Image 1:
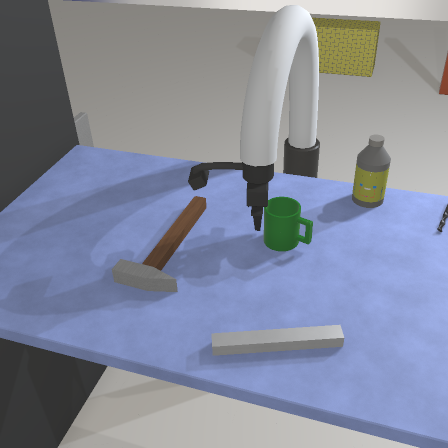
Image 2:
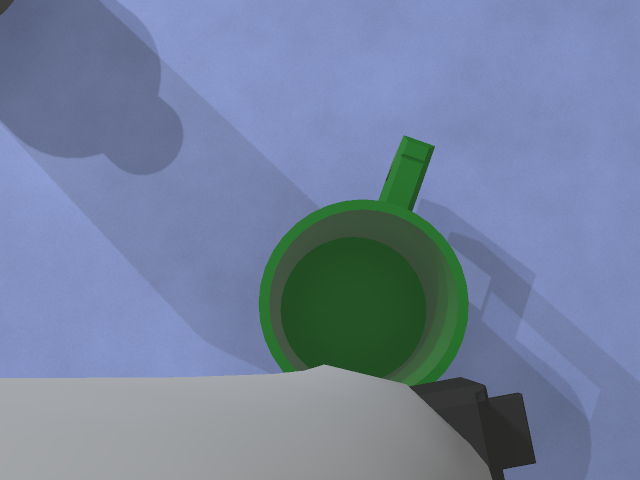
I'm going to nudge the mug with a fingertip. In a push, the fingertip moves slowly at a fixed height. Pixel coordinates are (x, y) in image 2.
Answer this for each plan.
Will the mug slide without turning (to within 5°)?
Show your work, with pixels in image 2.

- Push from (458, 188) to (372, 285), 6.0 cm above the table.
Center of mass: (362, 292)
Looking along the push, its line passes 0.1 cm left of the center of mass.
That leaves almost no lever to turn it.
Answer: Yes
